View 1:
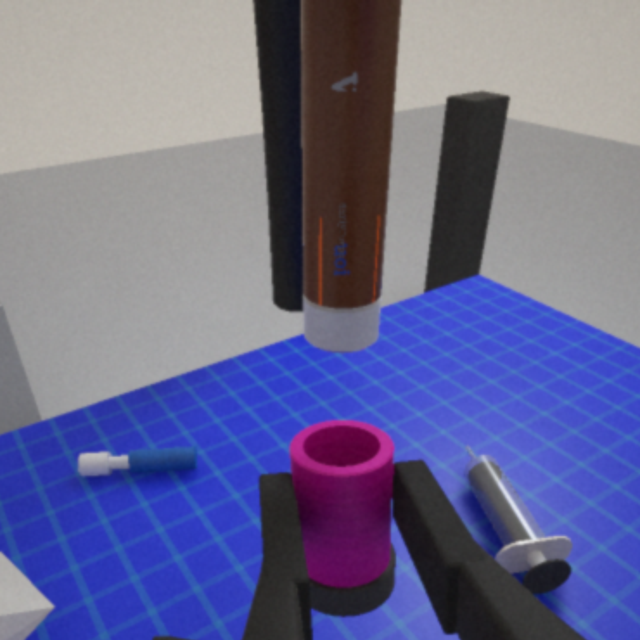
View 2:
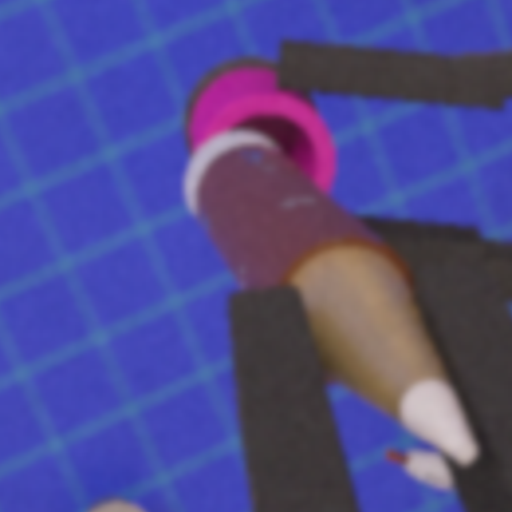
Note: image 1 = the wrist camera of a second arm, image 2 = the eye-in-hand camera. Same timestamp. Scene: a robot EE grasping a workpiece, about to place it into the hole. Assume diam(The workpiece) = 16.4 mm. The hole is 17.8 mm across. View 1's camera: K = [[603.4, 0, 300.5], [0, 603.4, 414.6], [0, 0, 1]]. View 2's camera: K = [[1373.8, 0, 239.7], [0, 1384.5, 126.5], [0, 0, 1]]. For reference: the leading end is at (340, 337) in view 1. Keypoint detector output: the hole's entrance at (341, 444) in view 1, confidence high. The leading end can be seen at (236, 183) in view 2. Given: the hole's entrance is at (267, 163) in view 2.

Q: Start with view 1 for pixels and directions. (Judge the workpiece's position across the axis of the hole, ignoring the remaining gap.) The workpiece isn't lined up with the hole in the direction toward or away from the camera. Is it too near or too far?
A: Too far

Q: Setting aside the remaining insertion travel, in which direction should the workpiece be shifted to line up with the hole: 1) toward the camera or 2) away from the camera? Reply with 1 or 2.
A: 1

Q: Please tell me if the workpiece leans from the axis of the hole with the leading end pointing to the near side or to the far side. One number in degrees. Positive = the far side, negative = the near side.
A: +5.7

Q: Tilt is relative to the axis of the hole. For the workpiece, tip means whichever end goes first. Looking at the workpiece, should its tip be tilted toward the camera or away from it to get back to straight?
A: toward

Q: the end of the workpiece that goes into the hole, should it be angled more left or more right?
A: right

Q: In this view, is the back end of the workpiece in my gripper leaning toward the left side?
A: No
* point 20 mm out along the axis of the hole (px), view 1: (340, 365)
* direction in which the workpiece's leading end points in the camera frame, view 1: [0.01, 0.82, 0.57]
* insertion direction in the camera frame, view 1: [0.04, 0.87, 0.49]
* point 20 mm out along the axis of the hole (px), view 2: (278, 189)
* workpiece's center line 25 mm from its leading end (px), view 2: (267, 219)
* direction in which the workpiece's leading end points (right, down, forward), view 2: [-0.17, -0.16, 0.97]
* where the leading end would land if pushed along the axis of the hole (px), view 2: (227, 153)
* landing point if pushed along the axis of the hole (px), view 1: (342, 429)

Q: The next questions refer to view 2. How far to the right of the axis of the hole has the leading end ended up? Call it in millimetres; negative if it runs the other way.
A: -7

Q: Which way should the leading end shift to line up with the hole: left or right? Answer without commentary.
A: right
